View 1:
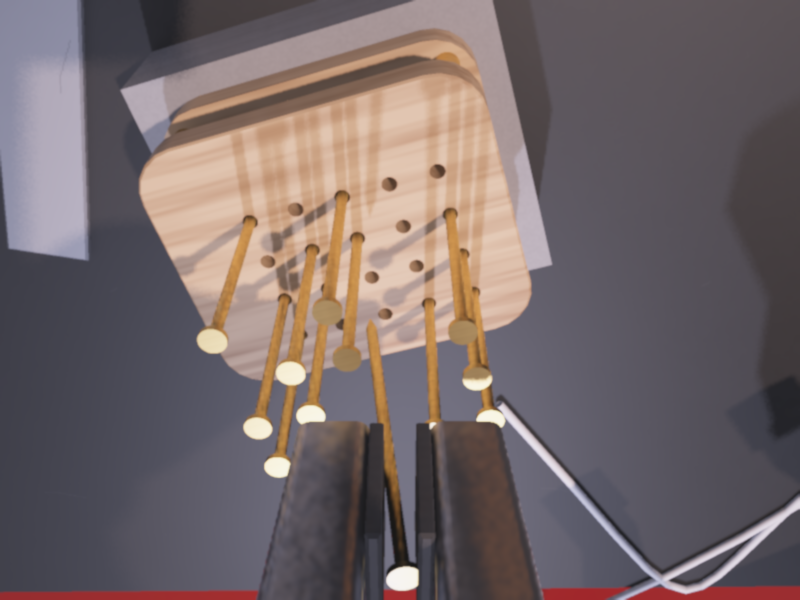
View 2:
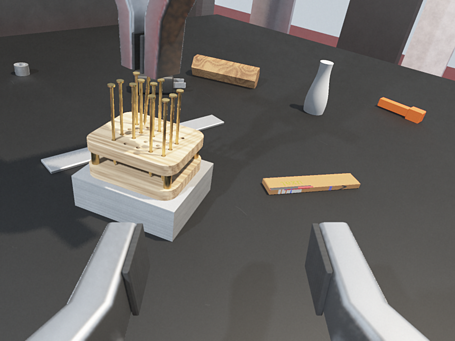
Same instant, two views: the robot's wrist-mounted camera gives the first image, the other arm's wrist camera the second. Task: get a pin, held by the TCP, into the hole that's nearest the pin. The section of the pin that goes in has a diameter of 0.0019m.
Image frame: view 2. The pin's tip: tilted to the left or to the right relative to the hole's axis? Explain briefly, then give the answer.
Tip at (144, 125)
20 mm back along its center line: (147, 96)
If it were straight, that would be at (144, 94)
The difference has a component of 2.4 px to the right
At about 1.76 px/mm, that's 2.4 / 1.76 = 1.4 mm
Its tail end leans asin(1.4 / 20) = 4° that way, so its tip points to the left
=> Left

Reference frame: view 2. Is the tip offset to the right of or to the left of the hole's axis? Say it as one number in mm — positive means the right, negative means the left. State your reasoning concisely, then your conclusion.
Tip at (144, 125), hole at (145, 141)
Gap along the axis ≈ 12.2 mm
Pushed straight in, it lands at (144, 142)
Its miss has a component of 1.3 px to the left
Scale that way ≈ 1.61 px/mm
Offset = 1.3 / 1.61 = 0.8 mm
=> -0.8

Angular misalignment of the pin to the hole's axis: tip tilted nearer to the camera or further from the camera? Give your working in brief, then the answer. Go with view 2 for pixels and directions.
If it were straight, the pin would be seen about 63° from end-on
It's seen about 58° from end-on
Its tail end leans 63 - 58 = 5° nearer to the camera, so its tip points further from the camera
=> Further

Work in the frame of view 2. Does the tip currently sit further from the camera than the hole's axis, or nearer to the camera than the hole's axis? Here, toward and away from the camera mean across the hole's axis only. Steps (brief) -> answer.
View 2: tip at (144, 125), hole at (145, 141)
View 1: tip at (370, 319), hole at (371, 277)
Let g be the gap along the axis, d the offset away from view 2's camera, and s the offset to the right in view 2
s ≈ -0.8 mm
In view 2 it looks 10.2 mm out along the axis: 0.87 g + 0.49 d = 10.2
In view 1 it looks 7.4 mm out along the axis: 0.53 g - 0.53 d - 0.66 s = 7.4
Solving: g = 12.2 mm, d = -0.8 mm
=> Nearer

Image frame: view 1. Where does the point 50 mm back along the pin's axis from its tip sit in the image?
(399, 544)

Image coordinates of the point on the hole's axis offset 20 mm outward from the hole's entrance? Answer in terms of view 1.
(368, 340)

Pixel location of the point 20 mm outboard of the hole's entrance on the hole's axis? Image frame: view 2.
(145, 113)

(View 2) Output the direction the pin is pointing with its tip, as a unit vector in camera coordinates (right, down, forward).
[-0.21, 0.78, 0.59]

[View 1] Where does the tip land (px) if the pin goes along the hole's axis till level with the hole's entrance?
(372, 282)

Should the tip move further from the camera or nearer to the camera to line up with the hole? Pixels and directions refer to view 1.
Nearer

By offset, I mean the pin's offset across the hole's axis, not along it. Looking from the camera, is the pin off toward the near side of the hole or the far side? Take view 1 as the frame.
Far side
